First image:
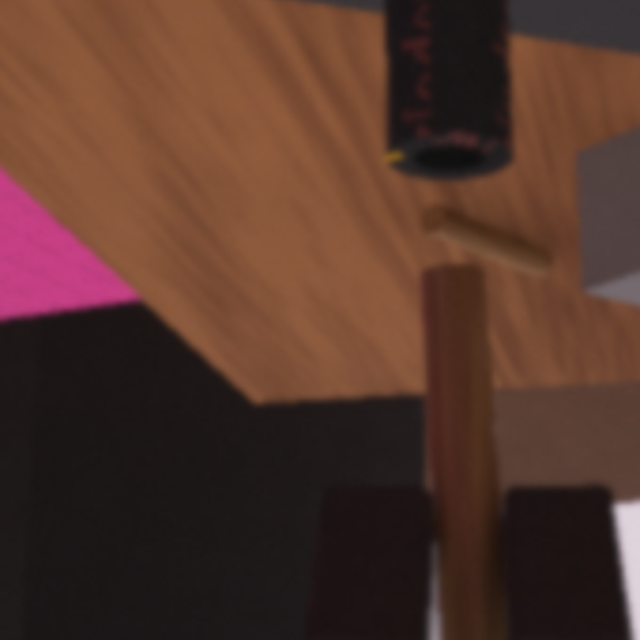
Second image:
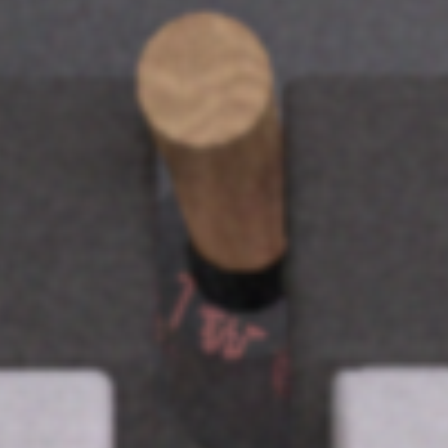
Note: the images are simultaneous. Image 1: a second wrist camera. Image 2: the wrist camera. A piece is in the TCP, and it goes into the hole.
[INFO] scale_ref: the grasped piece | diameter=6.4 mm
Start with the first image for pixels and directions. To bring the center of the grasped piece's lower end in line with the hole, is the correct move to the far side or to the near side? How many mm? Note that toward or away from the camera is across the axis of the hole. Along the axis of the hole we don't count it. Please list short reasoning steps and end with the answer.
Tip at (452, 274), hole at (450, 158)
Gap along the axis ≈ 12.2 mm
Pushed straight in, it lands at (449, 157)
Its miss has a component of 0.5 px to the near side
Scale that way ≈ 3.67 px/mm
Offset = 0.5 / 3.67 = 0.1 mm
=> 0.1 mm to the far side

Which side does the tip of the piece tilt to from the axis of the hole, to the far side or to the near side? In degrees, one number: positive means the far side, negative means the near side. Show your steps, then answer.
If it were straight, the piece would be seen about 72° from end-on
It's seen about 69° from end-on
Its rear end leans 72 - 69 = 3° to the near side, so its tip points to the far side
=> 3

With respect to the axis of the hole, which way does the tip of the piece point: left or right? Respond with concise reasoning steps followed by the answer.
Tip at (452, 274)
30 mm back along its center line: (471, 584)
If it were straight, that would be at (460, 587)
The difference has a component of 11.1 px right
At about 10.99 px/mm, that's 11.1 / 10.99 = 1.0 mm
Its rear end leans asin(1.0 / 30) = 2° that way, so its tip points left
=> Left
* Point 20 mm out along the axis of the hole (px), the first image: (455, 353)
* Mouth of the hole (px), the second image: (243, 256)
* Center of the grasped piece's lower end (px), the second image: (241, 216)
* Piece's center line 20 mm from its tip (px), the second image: (224, 154)
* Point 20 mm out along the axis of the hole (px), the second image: (239, 183)
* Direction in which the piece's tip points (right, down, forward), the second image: [0.08, 0.34, 0.94]
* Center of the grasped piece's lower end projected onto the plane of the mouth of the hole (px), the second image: (244, 258)

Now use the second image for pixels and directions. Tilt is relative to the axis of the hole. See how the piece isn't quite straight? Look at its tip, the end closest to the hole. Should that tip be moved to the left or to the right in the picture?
Left

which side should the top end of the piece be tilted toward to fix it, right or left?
right

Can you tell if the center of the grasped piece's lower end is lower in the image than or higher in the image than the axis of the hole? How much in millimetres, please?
0.1 mm lower

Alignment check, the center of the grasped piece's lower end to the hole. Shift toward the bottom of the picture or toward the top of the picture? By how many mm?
0.1 mm up
